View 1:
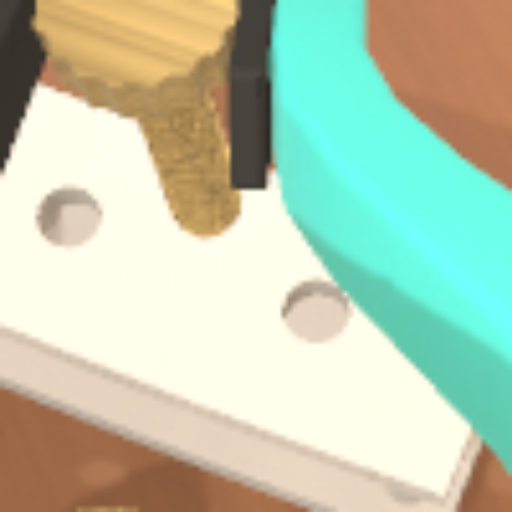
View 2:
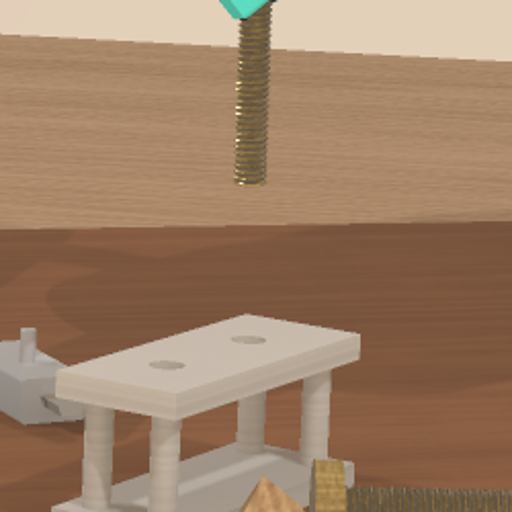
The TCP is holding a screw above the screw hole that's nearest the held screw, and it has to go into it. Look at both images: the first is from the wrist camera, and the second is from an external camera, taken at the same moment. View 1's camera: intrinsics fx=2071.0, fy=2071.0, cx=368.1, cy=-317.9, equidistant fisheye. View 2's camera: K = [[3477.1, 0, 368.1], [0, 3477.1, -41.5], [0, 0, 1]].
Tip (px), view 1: (206, 205)
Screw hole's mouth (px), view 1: (316, 311)
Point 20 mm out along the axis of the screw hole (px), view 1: (308, 239)
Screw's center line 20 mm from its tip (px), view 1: (174, 107)
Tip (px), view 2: (250, 184)
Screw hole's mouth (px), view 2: (248, 339)
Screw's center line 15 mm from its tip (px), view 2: (252, 100)
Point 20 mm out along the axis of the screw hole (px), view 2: (253, 229)
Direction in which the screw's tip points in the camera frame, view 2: [-0.04, 0.99, 0.15]
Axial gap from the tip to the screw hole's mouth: 29.7 mm
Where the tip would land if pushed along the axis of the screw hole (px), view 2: (243, 349)
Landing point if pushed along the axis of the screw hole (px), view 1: (231, 317)

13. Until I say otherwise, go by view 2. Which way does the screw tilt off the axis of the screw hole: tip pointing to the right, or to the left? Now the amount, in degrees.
Right, 1°

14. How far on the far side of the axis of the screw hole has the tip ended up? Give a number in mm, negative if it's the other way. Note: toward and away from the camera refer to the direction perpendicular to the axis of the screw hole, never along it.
-8.0

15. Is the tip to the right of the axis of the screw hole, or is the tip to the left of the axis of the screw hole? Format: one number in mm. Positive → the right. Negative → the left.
-0.9

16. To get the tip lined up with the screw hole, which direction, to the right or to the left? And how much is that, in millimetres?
Right, 0.9 mm

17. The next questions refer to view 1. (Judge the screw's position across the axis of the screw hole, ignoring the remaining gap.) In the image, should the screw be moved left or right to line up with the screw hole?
Right

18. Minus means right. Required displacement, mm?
-8.0 mm
